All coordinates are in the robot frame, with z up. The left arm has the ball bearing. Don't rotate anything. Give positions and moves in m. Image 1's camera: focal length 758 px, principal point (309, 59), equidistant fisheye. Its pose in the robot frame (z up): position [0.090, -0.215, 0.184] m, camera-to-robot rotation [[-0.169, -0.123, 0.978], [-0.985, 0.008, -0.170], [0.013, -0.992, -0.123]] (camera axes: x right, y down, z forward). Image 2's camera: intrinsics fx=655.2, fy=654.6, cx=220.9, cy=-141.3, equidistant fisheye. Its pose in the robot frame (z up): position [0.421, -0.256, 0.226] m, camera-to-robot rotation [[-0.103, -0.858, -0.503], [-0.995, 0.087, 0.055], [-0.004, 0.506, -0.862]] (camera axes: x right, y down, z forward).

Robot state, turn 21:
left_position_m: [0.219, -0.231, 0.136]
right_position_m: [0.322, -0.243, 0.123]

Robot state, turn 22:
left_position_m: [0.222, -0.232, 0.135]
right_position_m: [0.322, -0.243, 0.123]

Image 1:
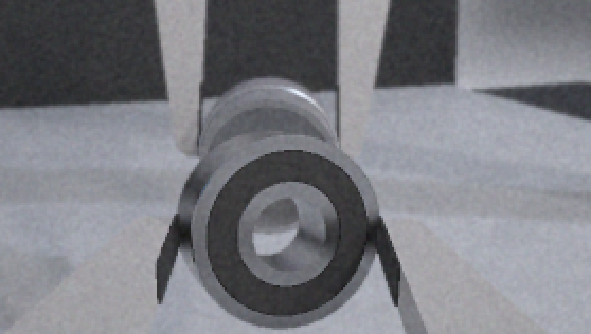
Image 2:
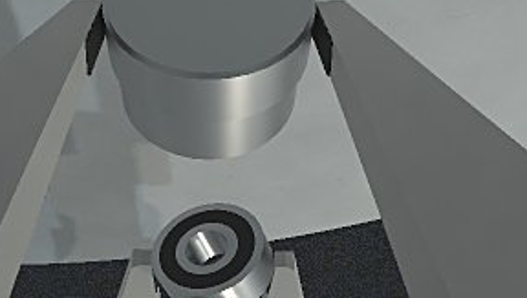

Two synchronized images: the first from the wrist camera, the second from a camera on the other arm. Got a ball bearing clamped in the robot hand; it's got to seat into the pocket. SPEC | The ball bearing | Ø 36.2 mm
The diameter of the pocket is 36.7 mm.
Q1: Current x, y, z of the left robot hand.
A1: [0.222, -0.232, 0.135]

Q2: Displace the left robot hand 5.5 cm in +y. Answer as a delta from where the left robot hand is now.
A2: [0.000, 0.055, 0.000]

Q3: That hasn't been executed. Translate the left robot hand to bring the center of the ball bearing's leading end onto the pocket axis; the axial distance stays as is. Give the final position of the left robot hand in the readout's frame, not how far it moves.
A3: [0.222, -0.233, 0.126]

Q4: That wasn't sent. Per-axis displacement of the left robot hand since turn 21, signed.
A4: [0.003, -0.001, -0.001]
